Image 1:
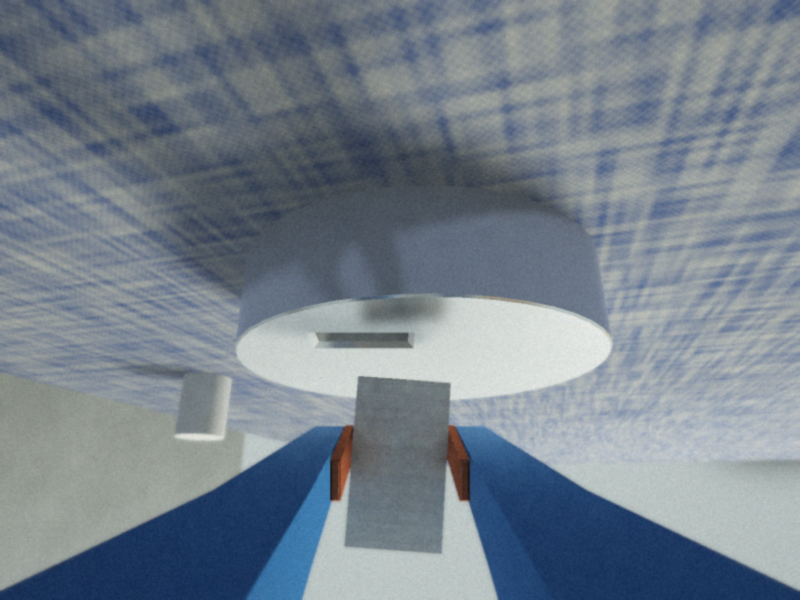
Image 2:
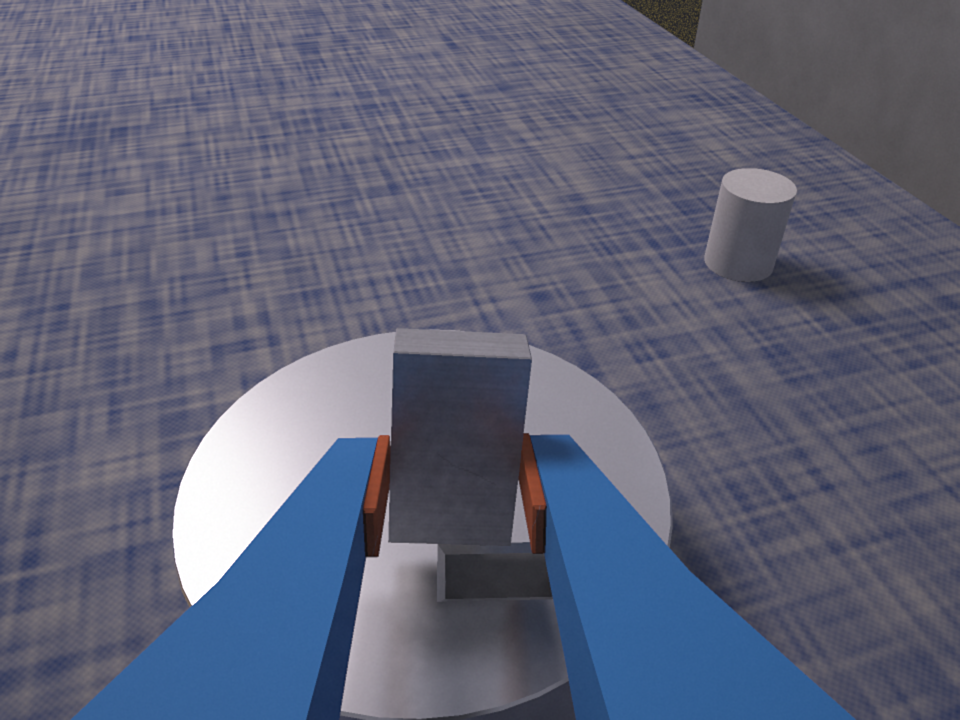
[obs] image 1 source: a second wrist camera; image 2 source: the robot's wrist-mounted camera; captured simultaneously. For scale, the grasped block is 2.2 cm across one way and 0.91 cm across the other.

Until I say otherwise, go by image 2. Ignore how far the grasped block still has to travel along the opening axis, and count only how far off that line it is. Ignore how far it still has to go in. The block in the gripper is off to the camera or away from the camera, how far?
Away from the camera, 2.8 mm.

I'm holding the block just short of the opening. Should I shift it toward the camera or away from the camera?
I should shift it toward the camera.

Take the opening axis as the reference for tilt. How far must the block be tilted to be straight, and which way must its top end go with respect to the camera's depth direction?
14 degrees, top end toward the camera

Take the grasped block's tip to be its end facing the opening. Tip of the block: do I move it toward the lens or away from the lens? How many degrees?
Away from the lens, 14°

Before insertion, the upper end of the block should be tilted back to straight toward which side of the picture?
Left

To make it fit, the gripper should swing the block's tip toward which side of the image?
Right
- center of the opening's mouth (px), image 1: (362, 340)
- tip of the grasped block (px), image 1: (404, 379)
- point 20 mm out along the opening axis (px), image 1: (359, 423)
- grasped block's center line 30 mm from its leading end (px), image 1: (395, 507)
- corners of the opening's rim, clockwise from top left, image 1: (312, 334), (408, 334), (408, 346), (318, 346)
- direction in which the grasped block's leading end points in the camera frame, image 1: [0.07, -0.99, 0.15]
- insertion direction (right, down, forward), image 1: [0.00, -0.92, 0.38]
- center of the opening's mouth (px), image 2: (505, 570)
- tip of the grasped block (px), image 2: (449, 528)
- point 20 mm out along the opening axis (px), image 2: (508, 502)
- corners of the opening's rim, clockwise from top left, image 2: (444, 550), (561, 547), (567, 591), (444, 594)
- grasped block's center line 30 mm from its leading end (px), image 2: (459, 386)
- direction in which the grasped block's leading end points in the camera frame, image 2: [-0.07, 0.89, 0.45]
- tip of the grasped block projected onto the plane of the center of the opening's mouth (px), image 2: (450, 557)
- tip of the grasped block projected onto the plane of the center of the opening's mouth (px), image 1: (404, 344)
